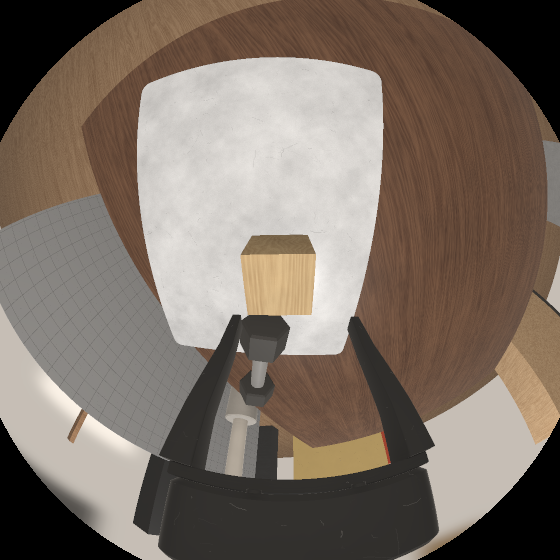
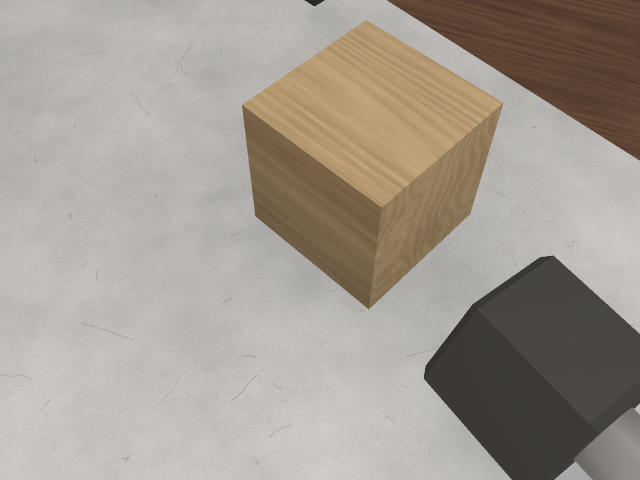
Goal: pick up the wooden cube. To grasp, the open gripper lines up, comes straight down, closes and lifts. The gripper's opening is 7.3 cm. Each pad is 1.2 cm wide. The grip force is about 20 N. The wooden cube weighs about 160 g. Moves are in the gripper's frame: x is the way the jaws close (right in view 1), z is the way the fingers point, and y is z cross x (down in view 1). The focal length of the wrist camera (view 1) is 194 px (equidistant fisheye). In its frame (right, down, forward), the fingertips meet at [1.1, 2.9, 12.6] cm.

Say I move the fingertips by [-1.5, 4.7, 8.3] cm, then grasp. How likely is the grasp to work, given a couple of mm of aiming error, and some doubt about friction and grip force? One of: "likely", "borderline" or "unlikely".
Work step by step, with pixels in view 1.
Open fingertips: [245, 306] and [308, 307]
Their height above the table: 3.7 cm
Way in: clear.
Between the pads: nothing. They close 0.3 cm to the side of it.
Answer: unlikely

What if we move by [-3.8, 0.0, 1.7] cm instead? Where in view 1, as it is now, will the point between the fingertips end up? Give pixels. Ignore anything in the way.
[244, 306]

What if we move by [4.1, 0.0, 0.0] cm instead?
[354, 322]

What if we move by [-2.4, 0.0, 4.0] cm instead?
[265, 291]

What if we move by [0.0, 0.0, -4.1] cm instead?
[299, 375]

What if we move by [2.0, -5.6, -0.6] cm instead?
[341, 245]

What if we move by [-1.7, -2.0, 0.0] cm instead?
[269, 298]

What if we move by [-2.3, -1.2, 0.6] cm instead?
[261, 303]

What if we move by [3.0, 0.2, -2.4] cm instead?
[347, 351]
